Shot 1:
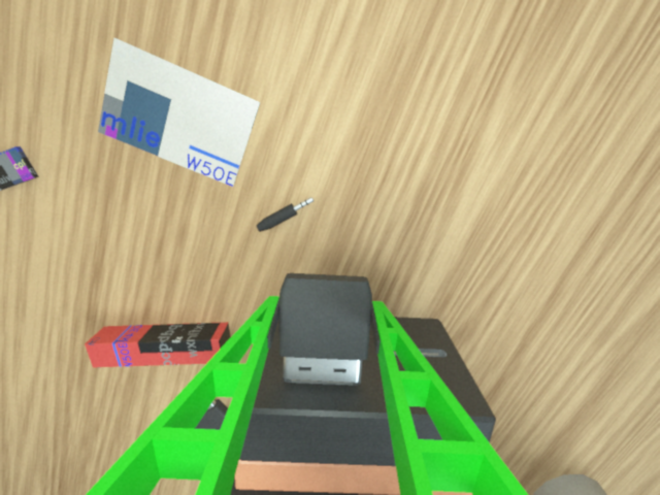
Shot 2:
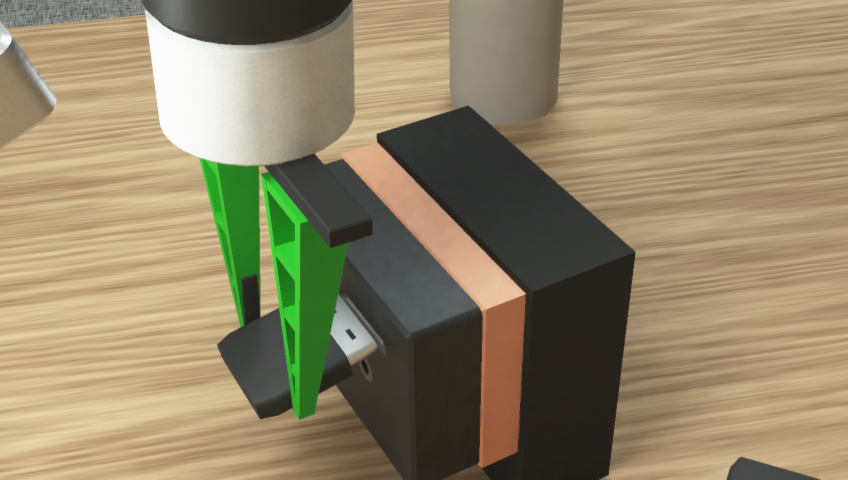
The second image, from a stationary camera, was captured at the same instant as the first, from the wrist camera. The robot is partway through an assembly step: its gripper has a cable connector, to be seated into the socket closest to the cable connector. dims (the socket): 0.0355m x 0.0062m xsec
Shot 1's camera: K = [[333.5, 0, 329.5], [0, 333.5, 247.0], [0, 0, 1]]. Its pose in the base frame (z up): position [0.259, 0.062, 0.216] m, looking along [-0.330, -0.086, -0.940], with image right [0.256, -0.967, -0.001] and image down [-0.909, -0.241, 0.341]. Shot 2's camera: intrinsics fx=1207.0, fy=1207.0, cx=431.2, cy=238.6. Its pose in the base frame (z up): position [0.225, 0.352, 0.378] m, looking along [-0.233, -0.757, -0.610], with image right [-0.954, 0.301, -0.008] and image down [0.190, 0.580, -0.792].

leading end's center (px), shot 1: x=321, y=377
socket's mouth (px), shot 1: x=322, y=378
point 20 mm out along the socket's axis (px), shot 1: x=323, y=341
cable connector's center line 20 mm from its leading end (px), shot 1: x=324, y=335
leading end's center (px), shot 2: x=356, y=319
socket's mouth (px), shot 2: x=362, y=321
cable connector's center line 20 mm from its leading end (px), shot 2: x=306, y=345
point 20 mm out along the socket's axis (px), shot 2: x=311, y=340
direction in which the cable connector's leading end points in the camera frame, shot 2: [0.86, -0.44, 0.28]
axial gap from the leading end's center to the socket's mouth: 2.4 mm
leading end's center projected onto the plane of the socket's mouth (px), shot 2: x=362, y=317
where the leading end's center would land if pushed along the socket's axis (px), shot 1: x=321, y=382
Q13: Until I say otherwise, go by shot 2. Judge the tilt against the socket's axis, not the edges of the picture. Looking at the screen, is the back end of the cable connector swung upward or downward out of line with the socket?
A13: downward
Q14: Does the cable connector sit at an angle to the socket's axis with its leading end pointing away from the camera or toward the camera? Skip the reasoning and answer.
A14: toward
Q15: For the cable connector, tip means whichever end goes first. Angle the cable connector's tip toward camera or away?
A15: away
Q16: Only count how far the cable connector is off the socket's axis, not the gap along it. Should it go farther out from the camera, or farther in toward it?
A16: Farther out from the camera, 1.5 mm.
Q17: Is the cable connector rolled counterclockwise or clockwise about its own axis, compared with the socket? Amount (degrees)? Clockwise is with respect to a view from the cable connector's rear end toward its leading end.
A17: clockwise, 1°
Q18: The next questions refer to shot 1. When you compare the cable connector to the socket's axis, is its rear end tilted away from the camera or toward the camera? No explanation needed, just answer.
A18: away
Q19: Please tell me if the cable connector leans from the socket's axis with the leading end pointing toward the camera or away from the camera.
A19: toward
